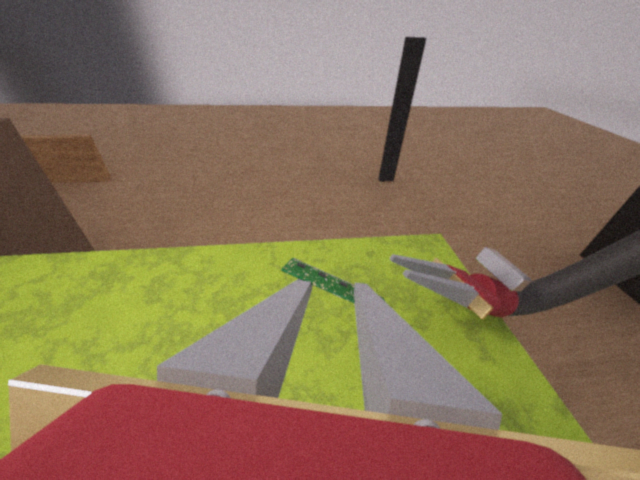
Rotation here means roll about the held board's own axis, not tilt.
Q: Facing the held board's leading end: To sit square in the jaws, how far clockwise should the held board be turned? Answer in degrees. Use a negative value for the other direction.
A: 18
